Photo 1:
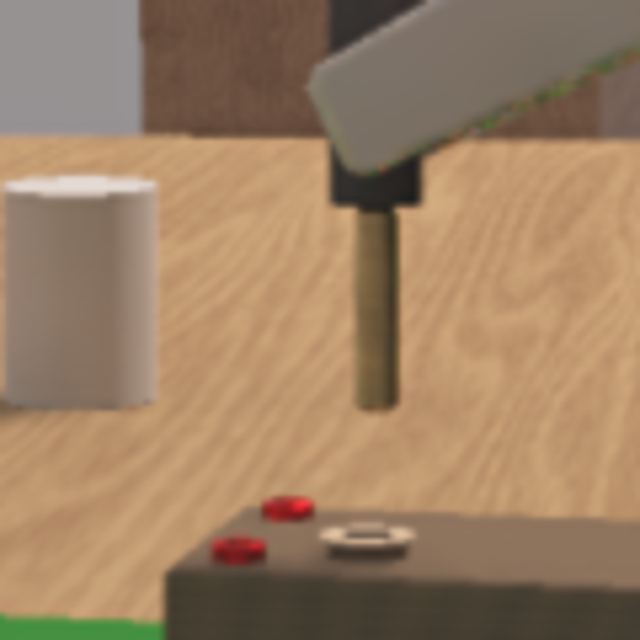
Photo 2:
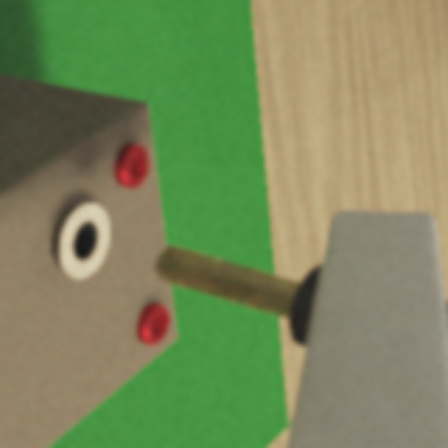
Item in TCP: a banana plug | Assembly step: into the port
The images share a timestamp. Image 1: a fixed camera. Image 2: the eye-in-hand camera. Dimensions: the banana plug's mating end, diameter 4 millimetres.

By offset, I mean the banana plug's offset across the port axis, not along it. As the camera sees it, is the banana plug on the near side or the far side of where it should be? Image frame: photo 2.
the near side
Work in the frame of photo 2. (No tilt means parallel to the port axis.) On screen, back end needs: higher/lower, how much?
Higher, 3°
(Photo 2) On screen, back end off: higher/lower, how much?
Lower, 3°
